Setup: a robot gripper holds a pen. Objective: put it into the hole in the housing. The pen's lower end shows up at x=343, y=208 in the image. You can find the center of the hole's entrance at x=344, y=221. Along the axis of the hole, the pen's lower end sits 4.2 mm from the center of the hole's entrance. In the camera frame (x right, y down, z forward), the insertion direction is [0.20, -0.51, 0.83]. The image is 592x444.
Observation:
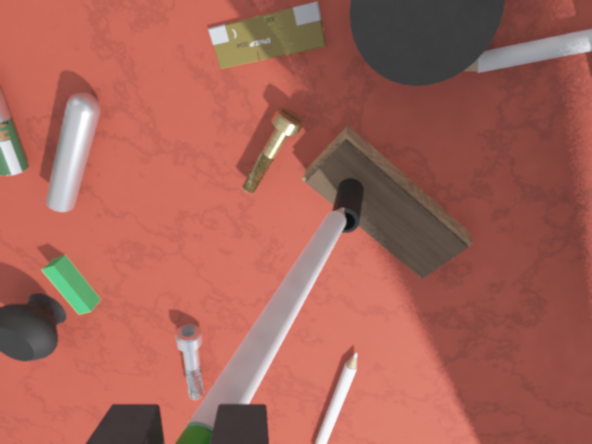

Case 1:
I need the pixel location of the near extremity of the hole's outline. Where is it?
x=346, y=212

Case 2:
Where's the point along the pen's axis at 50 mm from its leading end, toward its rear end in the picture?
x=309, y=264

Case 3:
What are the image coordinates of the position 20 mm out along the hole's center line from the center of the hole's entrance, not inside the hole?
x=339, y=247

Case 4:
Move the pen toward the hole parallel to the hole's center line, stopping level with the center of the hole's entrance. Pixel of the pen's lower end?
x=344, y=203

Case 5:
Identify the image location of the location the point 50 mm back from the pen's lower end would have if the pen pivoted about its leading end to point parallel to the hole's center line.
x=326, y=284

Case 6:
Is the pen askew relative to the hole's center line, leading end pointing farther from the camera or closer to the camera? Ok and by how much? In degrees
farther, 7°

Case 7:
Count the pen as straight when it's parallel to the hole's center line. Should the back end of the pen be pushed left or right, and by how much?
Right, 8°

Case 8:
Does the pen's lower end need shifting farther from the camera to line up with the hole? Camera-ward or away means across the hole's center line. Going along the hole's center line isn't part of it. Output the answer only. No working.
yes

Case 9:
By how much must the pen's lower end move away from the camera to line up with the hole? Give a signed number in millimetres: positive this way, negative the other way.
9.0
